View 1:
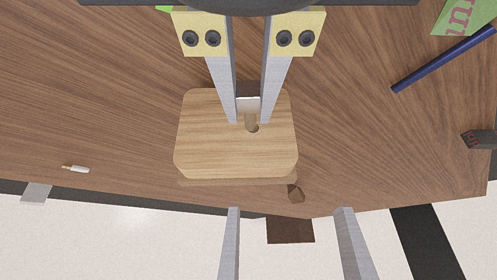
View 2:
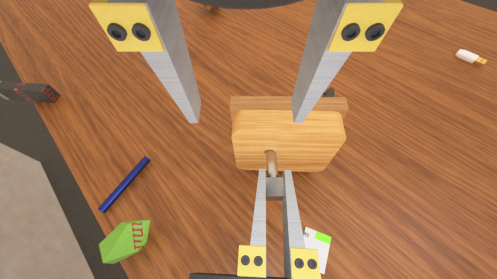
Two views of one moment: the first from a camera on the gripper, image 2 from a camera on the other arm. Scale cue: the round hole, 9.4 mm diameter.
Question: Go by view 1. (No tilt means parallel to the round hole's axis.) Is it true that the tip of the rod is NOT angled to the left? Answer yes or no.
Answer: yes
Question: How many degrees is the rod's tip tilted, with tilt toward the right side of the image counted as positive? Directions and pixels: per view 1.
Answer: 3°
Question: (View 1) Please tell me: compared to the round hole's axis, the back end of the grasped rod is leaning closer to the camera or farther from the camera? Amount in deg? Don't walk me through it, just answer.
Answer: 1° farther
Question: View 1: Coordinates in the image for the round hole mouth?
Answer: (253, 127)
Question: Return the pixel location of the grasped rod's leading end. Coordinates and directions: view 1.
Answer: (250, 126)
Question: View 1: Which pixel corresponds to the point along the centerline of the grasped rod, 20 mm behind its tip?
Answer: (249, 110)
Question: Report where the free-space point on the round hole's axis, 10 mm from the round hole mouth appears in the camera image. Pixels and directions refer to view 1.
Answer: (253, 120)
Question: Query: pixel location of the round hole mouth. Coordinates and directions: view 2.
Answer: (269, 152)
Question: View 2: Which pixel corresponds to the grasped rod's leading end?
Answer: (271, 153)
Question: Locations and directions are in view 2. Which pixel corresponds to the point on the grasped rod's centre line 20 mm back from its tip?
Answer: (272, 174)
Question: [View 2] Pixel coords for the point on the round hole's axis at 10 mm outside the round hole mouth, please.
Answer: (269, 162)
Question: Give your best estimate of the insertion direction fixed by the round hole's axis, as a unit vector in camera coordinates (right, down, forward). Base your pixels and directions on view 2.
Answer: [0.05, -0.86, 0.51]
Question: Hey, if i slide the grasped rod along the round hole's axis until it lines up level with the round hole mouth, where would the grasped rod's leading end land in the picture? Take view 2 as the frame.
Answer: (271, 152)
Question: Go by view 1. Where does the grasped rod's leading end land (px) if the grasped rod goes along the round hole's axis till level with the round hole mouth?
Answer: (250, 127)
